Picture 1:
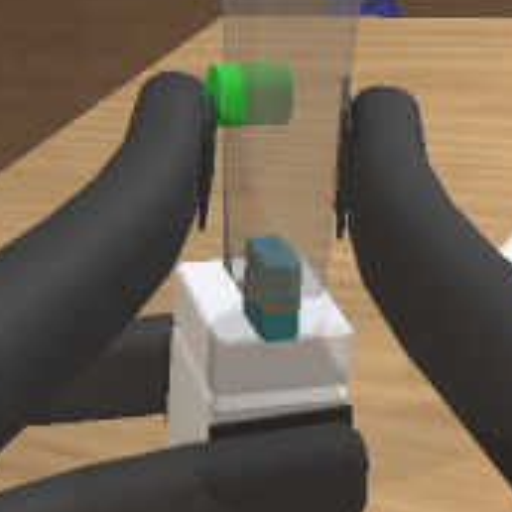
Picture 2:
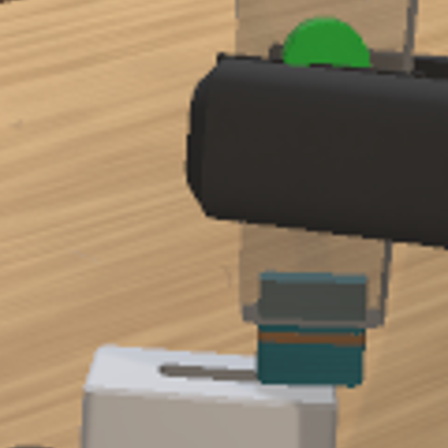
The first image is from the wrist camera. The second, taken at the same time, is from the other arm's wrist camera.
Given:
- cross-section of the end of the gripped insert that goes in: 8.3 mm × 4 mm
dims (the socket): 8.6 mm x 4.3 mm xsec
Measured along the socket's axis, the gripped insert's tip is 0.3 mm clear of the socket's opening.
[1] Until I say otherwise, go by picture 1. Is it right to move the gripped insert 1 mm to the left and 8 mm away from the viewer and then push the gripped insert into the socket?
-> No. Swing the gripped insert's rear end 2.4 degrees toward the viewer, pivoting on its tip. Then make that move, and slide it straight in.

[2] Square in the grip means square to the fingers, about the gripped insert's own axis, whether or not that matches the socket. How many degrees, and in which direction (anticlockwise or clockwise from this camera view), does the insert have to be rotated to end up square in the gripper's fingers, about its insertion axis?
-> 18.2°, clockwise

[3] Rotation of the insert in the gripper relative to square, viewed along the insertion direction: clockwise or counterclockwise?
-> Counterclockwise
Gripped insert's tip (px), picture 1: (269, 325)
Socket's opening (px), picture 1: (261, 295)
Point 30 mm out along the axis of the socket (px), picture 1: (279, 31)
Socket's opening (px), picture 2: (213, 373)
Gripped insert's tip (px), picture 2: (309, 380)
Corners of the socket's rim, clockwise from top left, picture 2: (160, 363), (267, 371), (267, 384), (157, 375)
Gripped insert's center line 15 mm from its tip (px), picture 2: (317, 190)
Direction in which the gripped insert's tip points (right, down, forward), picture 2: [-0.04, 0.98, 0.20]
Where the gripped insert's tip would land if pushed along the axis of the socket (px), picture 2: (308, 384)
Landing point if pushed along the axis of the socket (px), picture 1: (269, 327)

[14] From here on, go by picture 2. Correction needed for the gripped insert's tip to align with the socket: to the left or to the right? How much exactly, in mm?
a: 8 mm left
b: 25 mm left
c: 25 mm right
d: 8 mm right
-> a

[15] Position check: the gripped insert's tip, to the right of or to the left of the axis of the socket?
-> Right
